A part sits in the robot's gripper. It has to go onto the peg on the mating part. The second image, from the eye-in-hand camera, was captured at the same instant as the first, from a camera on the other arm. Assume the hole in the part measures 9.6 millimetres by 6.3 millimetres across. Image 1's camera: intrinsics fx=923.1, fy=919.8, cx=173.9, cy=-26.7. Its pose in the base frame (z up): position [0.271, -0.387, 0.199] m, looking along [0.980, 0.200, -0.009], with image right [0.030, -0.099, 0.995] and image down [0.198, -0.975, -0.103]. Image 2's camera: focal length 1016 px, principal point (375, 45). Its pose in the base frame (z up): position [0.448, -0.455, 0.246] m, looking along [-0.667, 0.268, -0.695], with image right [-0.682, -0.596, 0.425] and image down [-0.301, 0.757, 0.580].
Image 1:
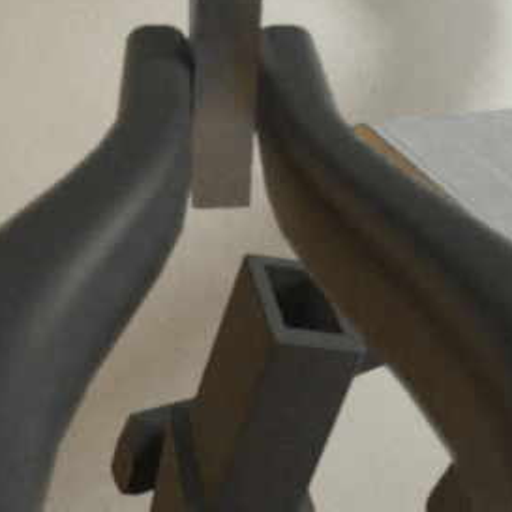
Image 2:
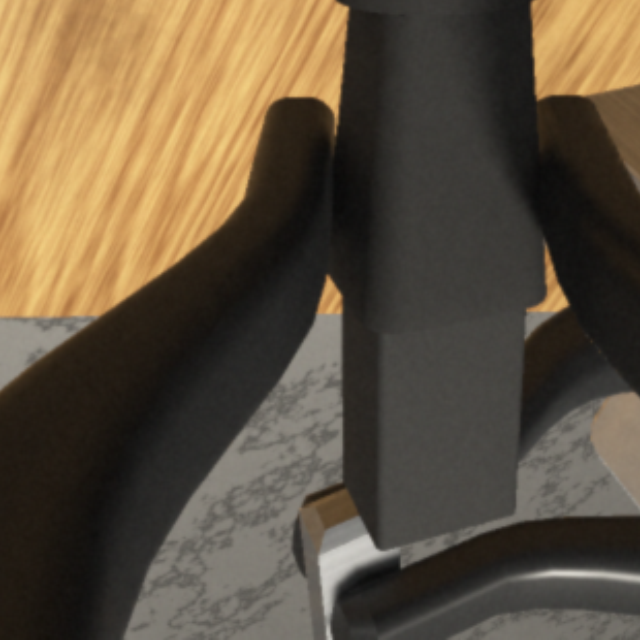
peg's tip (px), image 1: (216, 187)
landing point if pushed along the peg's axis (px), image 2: (426, 562)
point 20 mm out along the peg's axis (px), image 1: (211, 325)

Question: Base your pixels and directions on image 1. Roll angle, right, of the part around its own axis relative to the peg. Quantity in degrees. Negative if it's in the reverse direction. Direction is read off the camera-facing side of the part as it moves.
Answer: 4.0
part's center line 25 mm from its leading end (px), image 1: (234, 479)
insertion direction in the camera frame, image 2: [0.03, 0.83, 0.56]
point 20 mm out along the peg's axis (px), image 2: (339, 380)
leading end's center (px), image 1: (302, 298)

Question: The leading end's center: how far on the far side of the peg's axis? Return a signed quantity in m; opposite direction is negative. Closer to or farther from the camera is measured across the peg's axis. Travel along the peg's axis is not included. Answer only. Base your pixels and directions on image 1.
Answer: -0.003

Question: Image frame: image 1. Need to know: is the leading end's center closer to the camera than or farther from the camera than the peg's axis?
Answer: closer
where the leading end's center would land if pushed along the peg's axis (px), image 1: (310, 217)
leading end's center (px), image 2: (427, 497)

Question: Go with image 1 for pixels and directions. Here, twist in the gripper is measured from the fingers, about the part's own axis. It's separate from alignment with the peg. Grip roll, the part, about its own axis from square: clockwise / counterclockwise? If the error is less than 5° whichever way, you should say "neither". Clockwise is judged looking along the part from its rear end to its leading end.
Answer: counterclockwise
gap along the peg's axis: 0.011 m
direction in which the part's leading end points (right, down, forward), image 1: [0.26, -0.92, -0.31]

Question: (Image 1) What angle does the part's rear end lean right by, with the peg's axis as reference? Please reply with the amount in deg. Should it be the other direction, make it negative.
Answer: -13.2

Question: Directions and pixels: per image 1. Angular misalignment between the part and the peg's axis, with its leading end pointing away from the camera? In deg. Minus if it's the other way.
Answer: 11.6

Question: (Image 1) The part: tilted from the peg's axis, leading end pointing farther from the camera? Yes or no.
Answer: yes

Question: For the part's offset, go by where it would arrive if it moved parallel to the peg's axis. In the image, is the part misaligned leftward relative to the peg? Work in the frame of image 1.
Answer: No

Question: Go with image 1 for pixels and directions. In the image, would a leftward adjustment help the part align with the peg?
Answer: Yes
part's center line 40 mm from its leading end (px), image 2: (437, 81)
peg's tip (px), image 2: (347, 506)

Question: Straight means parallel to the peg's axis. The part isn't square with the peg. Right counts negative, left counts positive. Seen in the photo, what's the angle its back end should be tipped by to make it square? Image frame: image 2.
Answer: 2.1°

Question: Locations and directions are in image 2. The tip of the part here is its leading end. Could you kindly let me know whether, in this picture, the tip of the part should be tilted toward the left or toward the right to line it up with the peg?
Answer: The tip should be tilted toward the right.

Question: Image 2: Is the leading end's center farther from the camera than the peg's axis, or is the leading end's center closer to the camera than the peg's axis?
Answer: closer
